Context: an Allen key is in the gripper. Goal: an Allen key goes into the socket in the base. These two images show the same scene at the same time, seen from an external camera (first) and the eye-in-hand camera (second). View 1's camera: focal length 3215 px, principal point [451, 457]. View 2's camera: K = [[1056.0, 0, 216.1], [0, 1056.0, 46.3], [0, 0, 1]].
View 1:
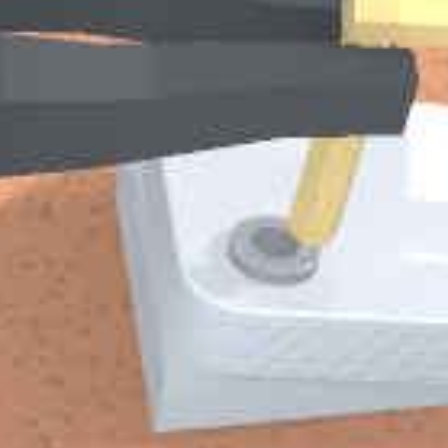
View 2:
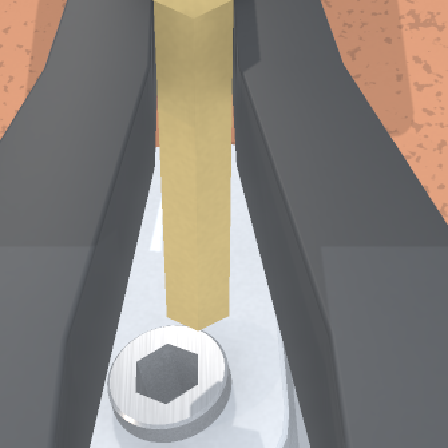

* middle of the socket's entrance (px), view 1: [275, 242]
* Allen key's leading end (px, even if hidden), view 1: [311, 230]
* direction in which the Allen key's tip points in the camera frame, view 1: [-0.23, 0.60, 0.76]
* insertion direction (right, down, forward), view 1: [-0.22, 0.72, 0.65]
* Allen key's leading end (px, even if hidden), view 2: [197, 304]
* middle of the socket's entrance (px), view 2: [166, 372]
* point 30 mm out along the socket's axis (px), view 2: [116, 206]
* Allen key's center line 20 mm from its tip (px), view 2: [196, 191]
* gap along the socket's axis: 0.75 cm
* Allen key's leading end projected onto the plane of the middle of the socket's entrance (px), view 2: [207, 342]
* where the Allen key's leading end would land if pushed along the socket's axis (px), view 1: [302, 263]
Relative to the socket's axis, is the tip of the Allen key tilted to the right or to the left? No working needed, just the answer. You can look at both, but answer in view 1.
left
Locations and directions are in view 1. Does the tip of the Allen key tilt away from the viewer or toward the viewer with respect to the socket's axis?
away
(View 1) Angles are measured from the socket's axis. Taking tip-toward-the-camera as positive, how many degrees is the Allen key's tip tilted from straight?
-9 degrees
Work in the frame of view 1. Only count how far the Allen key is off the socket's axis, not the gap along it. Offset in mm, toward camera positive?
4.0 mm
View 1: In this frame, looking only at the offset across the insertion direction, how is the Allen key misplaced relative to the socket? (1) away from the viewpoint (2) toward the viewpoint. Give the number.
2
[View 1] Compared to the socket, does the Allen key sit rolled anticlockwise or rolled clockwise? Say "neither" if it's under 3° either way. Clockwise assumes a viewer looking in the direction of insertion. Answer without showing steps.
neither
